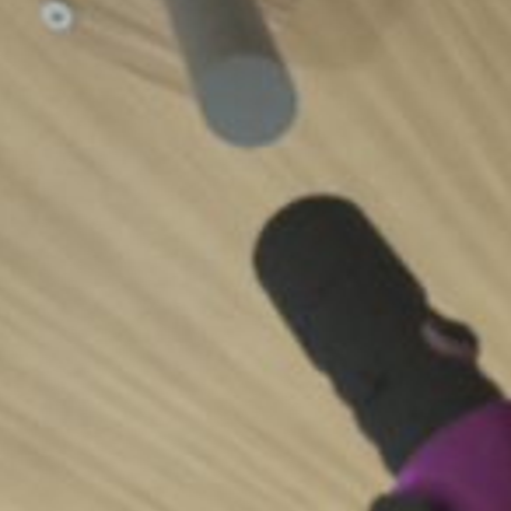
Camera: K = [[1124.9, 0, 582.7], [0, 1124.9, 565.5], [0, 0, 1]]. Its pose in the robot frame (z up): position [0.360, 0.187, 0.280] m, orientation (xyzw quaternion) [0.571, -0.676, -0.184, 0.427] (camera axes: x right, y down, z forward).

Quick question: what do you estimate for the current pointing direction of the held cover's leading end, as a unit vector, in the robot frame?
[-0.01, 0.16, -0.99]
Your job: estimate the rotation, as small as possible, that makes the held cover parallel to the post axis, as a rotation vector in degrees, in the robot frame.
[-9, 0, 0]
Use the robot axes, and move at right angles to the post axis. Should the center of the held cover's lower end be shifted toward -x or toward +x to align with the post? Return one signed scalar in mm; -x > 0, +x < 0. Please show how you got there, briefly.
Move to the right ≈ -1.0 mm, along [0.15, -0.99, 0.00]
Move further from the camera ≈ -13.1 mm, along [-0.99, -0.15, 0.00]
x: -1.0 × 0.15 + -13.1 × -0.99 = 12.8 mm
Answer: -12.8
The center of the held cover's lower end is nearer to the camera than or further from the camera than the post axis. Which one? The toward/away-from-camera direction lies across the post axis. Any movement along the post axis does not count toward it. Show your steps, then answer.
Leading end at (314, 251), post at (249, 103)
Gap along the axis ≈ 30.3 mm
Pushed straight on, it lands at (278, 162)
Its miss has a component of 64.9 px further from the camera
Scale that way ≈ 4.97 px/mm
Offset = 64.9 / 4.97 = 13.1 mm
Answer: further
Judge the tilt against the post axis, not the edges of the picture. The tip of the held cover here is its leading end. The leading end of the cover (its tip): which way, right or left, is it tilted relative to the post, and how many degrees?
Left, 9°
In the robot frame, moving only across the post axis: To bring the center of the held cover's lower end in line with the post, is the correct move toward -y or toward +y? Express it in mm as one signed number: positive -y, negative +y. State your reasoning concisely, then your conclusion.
Move to the right ≈ -1.0 mm, along [0.15, -0.99, 0.00]
Move further from the camera ≈ -13.1 mm, along [-0.99, -0.15, 0.00]
y: -1.0 × -0.99 + -13.1 × -0.15 = 3.0 mm
Answer: -3.0
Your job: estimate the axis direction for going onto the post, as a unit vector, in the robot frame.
[0.00, 0.00, -1.00]
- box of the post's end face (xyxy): [198, 55, 298, 148]
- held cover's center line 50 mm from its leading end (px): (437, 421)
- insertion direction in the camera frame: [-0.37, -0.74, 0.57]
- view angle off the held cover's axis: 38 degrees
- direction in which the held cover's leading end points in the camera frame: [-0.51, -0.68, 0.53]
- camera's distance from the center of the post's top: 23.4 cm
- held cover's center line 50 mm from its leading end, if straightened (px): (389, 438)
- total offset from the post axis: 13.1 mm
